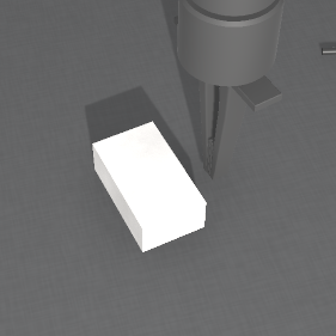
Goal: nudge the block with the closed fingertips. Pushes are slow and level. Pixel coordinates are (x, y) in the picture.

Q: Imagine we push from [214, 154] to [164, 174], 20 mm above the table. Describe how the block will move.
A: It slides along with almost no turn.
